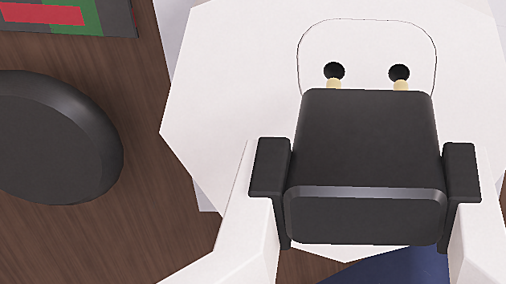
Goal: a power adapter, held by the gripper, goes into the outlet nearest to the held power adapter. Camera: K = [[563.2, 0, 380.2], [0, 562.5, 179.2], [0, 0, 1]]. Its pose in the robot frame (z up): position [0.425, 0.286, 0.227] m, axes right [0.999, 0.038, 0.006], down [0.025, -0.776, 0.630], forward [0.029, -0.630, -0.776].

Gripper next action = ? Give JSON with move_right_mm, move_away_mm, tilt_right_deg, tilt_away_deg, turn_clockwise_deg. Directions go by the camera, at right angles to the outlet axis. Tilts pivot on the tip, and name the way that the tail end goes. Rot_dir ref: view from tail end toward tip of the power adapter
{"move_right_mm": -0.3, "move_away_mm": -0.2, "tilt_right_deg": 0, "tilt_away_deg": 0, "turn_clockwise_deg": 0}
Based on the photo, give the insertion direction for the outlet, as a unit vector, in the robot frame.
[0.00, 0.00, -1.00]
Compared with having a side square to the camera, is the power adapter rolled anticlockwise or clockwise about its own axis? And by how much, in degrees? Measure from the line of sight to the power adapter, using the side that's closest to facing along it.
0.5° clockwise
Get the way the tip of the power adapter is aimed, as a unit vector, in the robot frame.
[0.00, 0.00, -1.00]
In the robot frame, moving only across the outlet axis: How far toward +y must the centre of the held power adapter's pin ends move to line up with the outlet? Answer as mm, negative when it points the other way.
0.2
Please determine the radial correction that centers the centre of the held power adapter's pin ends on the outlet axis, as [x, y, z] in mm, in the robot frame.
[-0.3, 0.2, 0.0]
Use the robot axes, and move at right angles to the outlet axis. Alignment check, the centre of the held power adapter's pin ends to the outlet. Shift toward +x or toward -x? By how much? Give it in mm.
0.3 mm -x
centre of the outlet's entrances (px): [366, 72]
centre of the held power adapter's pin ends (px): [367, 84]
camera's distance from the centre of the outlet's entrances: 16.8 cm
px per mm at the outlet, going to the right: 3.4
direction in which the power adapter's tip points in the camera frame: [-0.01, -0.63, 0.77]
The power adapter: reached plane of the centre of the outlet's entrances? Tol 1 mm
no
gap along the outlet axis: 6.6 mm
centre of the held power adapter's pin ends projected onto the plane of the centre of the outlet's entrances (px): [367, 73]
